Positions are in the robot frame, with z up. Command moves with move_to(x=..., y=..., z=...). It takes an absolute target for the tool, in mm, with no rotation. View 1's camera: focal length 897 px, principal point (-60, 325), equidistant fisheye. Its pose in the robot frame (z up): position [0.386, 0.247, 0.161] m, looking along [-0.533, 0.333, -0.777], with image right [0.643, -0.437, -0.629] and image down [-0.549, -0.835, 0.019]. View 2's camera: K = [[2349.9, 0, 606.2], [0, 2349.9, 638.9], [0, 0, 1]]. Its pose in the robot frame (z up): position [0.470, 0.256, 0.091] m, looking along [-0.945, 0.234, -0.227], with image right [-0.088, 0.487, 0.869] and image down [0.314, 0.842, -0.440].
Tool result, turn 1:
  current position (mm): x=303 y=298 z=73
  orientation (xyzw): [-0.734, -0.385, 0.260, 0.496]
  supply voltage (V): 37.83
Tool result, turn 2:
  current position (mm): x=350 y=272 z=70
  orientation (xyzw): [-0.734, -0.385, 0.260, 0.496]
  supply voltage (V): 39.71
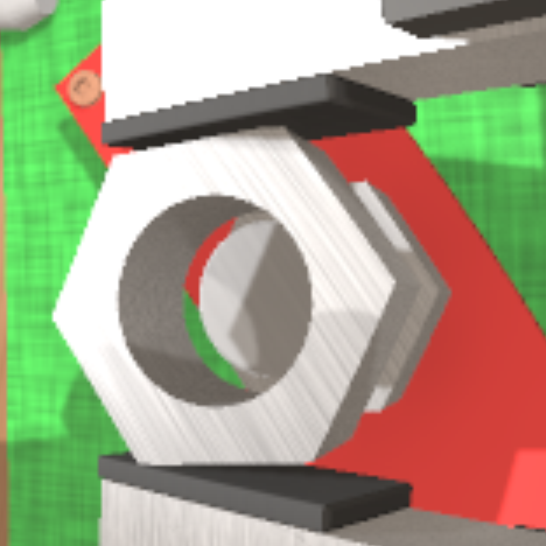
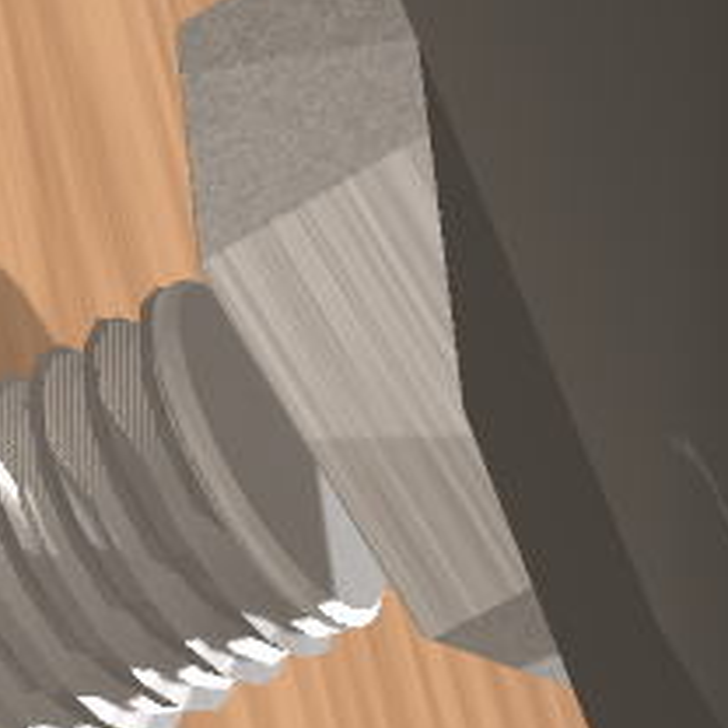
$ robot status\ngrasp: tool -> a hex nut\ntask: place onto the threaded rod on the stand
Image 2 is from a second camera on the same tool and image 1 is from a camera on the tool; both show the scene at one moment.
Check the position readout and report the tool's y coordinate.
272
